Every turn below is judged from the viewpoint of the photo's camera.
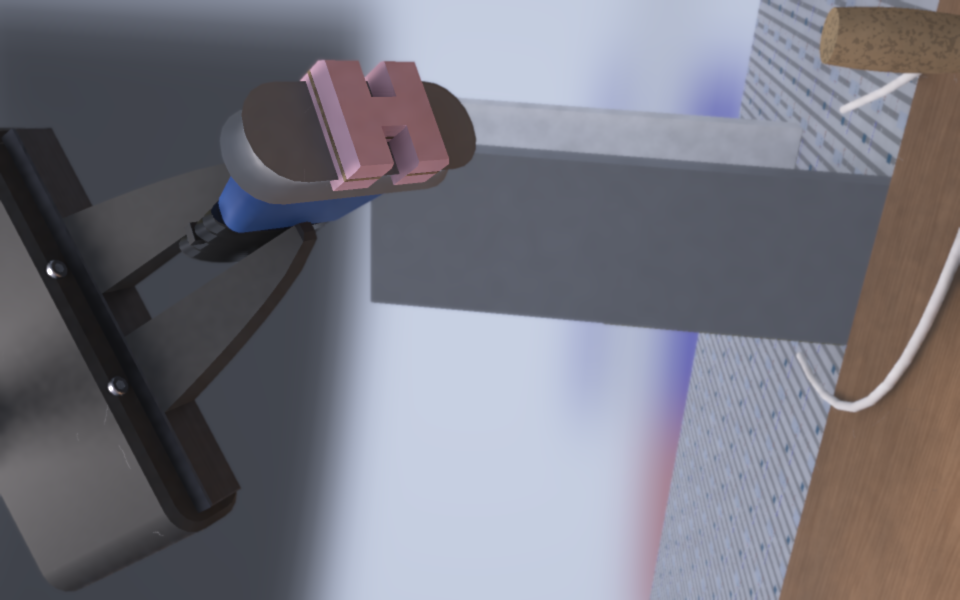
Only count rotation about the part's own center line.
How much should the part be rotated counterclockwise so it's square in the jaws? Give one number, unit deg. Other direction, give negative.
11
